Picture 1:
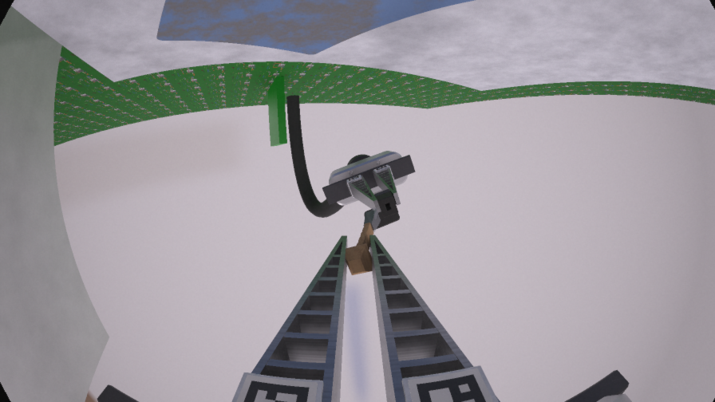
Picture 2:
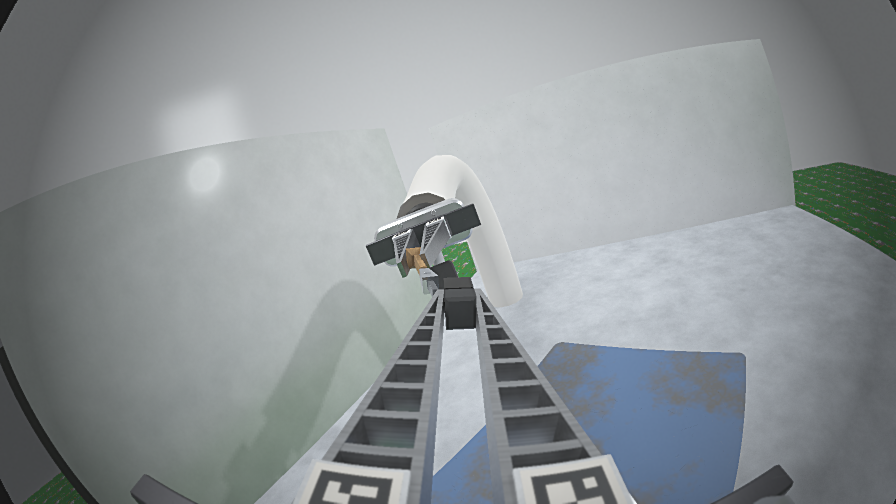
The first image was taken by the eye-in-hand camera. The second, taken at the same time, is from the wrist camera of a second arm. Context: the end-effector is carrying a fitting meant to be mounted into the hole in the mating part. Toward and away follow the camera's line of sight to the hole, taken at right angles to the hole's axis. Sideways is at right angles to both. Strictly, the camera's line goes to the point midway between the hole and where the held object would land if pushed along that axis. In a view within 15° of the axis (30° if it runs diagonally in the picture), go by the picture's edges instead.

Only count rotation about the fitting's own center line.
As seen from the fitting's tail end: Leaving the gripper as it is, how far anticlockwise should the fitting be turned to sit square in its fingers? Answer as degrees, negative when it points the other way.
-19
